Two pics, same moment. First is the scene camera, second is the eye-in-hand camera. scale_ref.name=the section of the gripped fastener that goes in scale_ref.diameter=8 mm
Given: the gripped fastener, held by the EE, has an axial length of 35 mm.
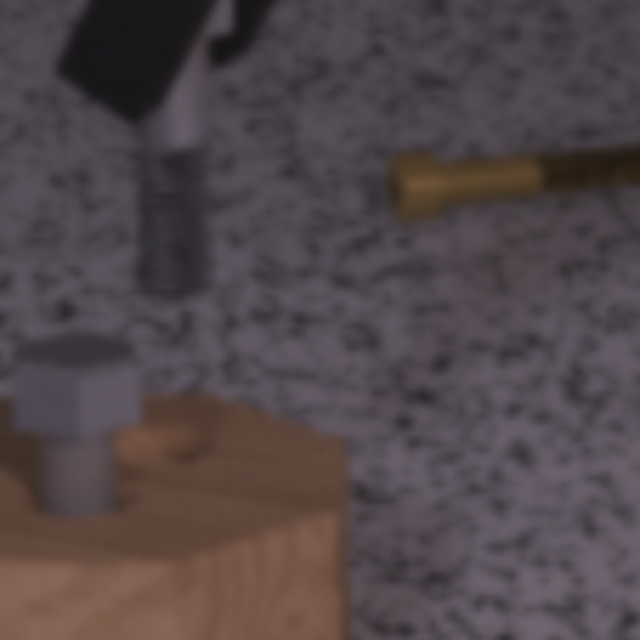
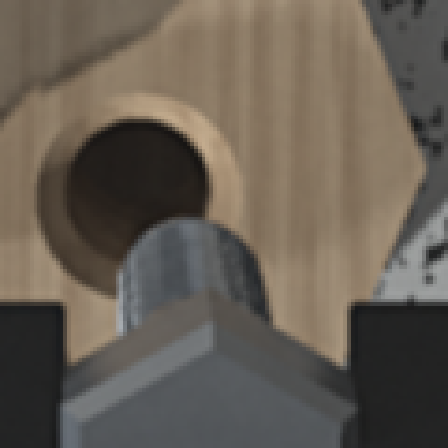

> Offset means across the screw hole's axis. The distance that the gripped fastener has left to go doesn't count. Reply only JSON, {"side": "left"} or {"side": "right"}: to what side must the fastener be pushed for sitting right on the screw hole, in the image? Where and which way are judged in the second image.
{"side": "left"}
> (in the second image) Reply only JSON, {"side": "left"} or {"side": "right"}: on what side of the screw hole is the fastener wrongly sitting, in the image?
{"side": "right"}
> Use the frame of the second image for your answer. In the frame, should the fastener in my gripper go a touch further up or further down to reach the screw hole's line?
up
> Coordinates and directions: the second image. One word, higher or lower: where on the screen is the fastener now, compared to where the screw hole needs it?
lower
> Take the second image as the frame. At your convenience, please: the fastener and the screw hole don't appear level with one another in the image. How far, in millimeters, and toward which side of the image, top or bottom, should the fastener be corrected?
Toward the top, 1.5 mm
